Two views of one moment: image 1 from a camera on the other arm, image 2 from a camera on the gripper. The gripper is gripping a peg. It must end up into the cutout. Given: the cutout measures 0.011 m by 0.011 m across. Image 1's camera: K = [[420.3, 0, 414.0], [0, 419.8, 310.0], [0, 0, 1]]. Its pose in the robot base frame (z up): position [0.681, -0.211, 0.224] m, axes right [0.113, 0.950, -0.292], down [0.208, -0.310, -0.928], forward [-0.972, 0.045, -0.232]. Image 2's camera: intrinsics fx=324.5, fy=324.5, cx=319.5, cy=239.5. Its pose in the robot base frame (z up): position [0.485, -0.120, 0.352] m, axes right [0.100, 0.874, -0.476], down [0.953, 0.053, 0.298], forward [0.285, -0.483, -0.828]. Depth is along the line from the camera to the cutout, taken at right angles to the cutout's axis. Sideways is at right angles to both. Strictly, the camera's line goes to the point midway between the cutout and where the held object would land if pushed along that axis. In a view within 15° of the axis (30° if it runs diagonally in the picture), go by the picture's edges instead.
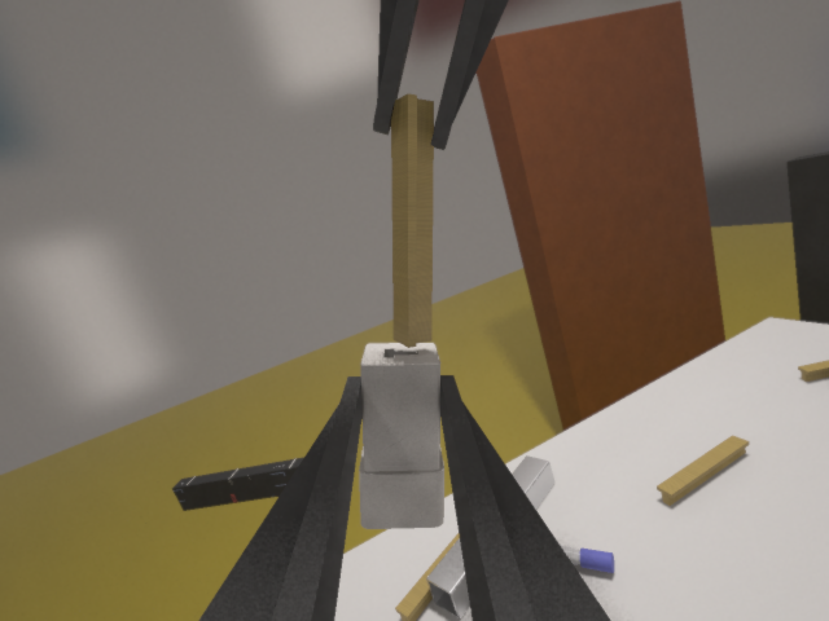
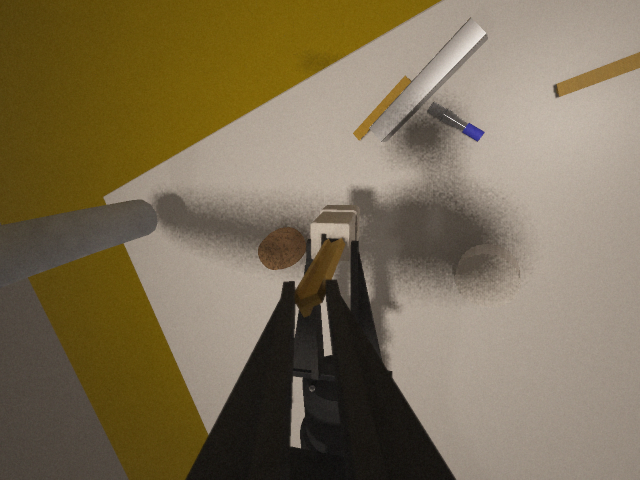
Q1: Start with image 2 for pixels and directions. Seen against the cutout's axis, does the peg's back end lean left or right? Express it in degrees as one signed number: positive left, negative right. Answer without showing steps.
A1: -1

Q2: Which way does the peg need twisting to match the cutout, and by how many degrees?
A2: Clockwise, 28°

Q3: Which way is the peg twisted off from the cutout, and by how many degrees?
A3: Counterclockwise, 28°

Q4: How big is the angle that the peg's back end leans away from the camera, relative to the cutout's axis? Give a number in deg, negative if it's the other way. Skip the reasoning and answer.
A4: +1
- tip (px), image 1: (414, 341)
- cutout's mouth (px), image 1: (400, 352)
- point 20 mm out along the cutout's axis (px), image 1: (400, 293)
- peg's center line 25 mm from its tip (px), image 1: (414, 266)
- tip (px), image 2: (336, 244)
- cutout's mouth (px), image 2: (329, 242)
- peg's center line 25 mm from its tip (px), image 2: (329, 259)
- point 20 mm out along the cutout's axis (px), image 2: (323, 252)
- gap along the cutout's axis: 3.8 mm
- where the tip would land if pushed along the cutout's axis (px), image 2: (337, 242)
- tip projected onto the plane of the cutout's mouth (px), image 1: (414, 352)
